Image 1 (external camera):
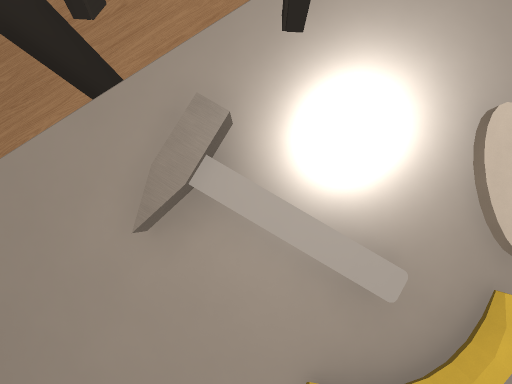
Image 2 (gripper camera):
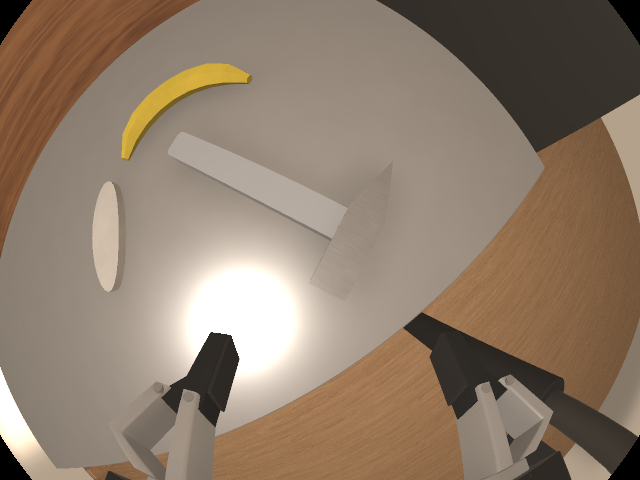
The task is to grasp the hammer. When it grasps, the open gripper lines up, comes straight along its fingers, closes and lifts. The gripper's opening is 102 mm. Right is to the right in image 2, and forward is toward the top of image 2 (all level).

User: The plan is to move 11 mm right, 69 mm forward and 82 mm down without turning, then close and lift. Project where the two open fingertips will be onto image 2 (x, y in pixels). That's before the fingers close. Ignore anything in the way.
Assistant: (281, 230) and (402, 232)

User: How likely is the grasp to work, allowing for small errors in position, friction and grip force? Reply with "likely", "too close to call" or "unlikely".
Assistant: too close to call

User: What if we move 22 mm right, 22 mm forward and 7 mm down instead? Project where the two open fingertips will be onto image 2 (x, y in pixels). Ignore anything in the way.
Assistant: (280, 304) and (464, 299)

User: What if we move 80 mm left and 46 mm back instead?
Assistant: (137, 388) and (283, 424)

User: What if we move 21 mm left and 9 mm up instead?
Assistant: (192, 347) and (404, 356)

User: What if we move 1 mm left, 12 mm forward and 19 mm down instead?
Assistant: (244, 316) and (420, 316)

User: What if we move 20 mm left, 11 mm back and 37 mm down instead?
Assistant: (228, 339) and (380, 344)

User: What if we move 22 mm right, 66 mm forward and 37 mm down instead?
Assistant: (287, 226) and (438, 229)

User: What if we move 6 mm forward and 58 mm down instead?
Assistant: (262, 311) and (400, 312)

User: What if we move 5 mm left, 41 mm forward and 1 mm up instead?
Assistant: (223, 266) and (431, 268)
